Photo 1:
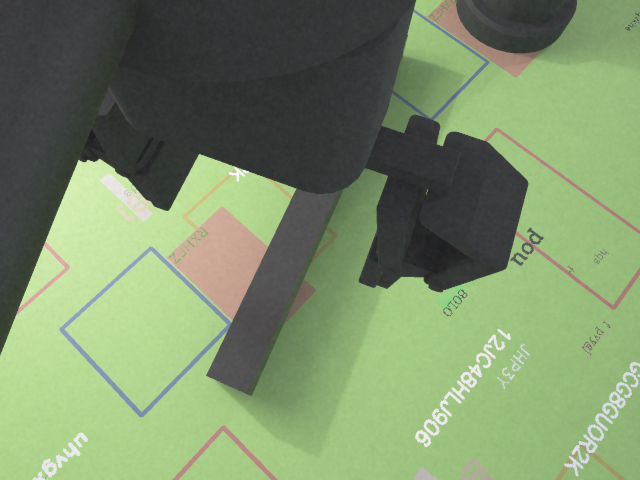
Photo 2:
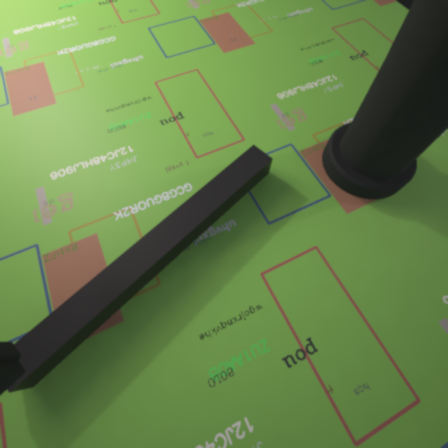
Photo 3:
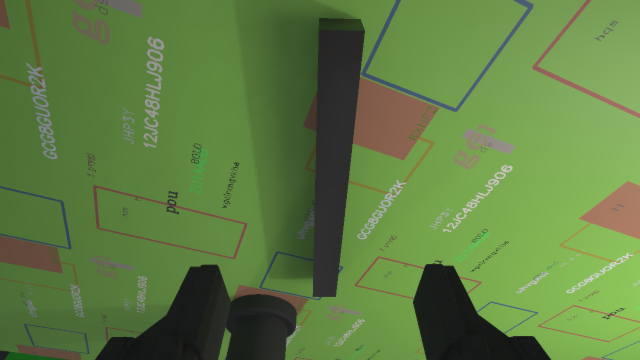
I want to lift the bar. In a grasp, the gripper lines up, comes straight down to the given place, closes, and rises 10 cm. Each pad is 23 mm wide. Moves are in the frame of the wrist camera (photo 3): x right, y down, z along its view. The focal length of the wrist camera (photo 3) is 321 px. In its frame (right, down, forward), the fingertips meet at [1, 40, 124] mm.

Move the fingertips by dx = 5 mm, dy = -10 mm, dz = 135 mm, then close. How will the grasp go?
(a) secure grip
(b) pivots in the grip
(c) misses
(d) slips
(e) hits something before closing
c

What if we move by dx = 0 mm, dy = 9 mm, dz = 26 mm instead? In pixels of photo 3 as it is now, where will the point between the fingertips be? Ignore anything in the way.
[321, 286]

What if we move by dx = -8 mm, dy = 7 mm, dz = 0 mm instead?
[302, 303]

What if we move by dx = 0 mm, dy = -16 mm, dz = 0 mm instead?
[321, 242]

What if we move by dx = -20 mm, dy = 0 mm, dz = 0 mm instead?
[270, 284]

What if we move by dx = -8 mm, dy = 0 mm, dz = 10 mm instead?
[302, 276]

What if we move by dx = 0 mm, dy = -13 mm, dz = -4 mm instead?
[321, 252]

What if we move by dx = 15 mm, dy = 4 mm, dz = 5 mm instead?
[359, 291]

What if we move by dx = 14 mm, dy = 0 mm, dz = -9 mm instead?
[361, 292]
